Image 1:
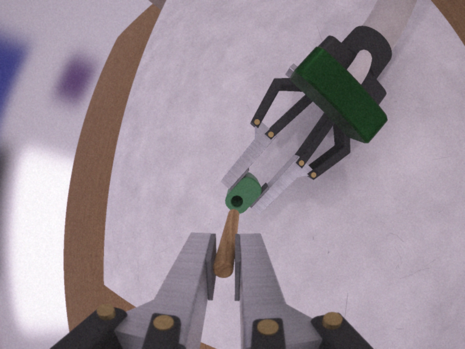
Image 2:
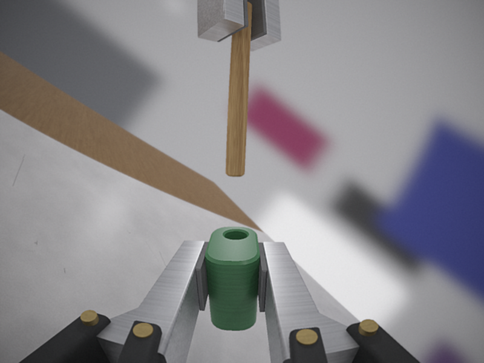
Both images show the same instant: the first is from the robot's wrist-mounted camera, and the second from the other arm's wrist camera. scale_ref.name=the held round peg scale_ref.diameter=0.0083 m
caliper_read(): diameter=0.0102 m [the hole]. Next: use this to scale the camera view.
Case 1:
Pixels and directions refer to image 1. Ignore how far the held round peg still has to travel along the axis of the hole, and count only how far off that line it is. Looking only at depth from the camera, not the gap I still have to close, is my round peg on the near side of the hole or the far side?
It's on the far side.

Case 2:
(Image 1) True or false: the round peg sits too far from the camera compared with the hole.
True

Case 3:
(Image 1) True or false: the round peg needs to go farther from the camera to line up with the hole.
False

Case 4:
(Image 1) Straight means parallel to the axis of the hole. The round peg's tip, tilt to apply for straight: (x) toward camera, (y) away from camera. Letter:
x

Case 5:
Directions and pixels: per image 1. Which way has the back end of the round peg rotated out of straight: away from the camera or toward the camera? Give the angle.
Toward the camera, 2°

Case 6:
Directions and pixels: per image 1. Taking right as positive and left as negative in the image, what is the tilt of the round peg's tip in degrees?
2°

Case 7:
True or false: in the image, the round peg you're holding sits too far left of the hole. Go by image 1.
True
